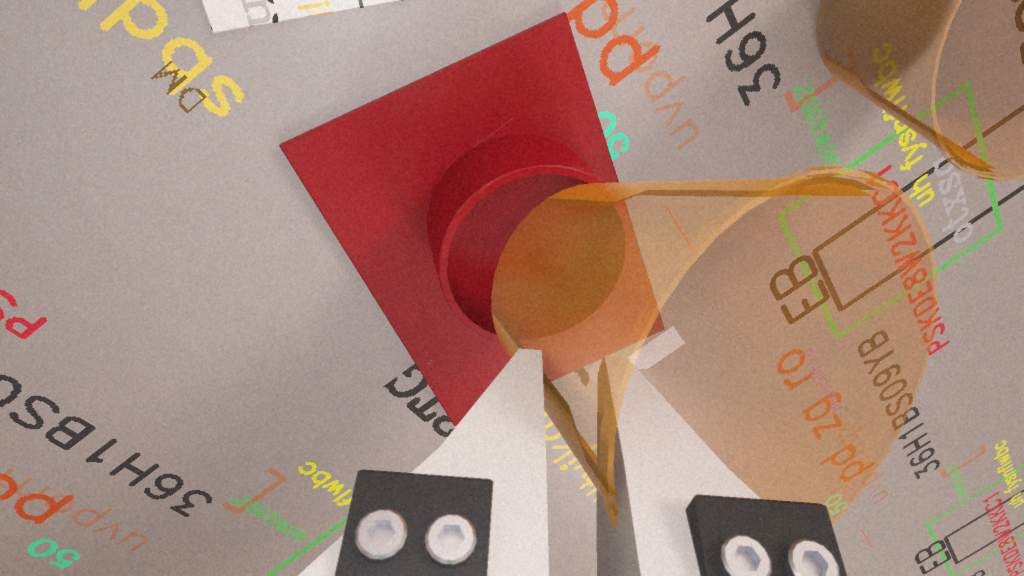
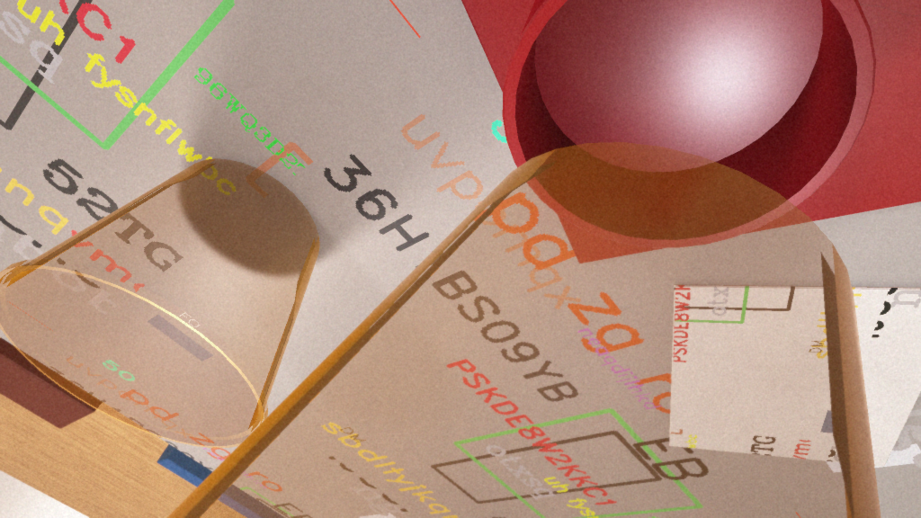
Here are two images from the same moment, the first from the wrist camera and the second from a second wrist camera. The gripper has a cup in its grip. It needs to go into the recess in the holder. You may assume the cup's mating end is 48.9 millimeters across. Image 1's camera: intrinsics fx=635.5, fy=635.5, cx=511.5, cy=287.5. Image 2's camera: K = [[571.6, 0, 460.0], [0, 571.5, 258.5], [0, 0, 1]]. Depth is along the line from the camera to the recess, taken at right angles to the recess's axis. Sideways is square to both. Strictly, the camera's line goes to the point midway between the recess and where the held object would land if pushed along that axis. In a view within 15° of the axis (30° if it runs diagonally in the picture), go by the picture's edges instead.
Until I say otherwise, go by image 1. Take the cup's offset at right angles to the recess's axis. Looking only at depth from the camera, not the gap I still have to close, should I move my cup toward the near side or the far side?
Toward the far side.
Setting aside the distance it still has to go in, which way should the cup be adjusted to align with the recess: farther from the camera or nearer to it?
Farther
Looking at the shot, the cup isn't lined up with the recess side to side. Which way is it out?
Right
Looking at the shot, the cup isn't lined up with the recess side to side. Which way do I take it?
Left
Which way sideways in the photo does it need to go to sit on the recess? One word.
left
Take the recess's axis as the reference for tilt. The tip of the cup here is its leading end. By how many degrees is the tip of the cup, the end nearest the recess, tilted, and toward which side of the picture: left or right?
18° to the left
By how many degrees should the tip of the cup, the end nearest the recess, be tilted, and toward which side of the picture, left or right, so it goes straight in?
18° to the right
